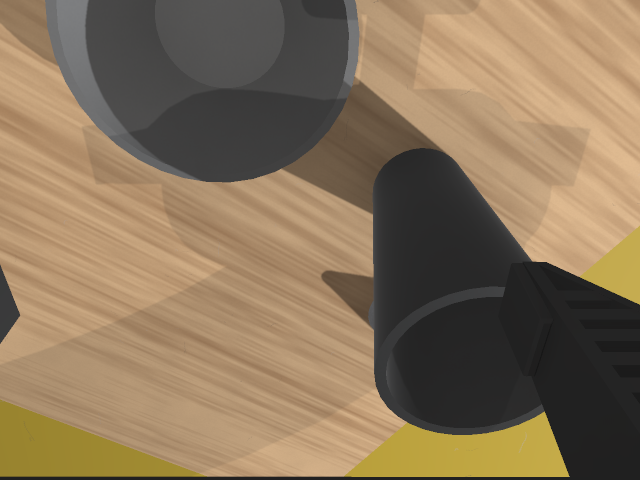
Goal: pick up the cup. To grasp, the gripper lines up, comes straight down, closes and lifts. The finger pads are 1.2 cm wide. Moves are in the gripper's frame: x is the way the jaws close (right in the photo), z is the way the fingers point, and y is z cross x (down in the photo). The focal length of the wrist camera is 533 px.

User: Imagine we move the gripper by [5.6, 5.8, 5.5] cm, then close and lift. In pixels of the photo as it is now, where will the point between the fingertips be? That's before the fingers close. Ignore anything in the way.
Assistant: [460, 323]

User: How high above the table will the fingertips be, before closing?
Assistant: 9.6 cm

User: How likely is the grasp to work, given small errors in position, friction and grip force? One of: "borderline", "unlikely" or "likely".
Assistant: likely
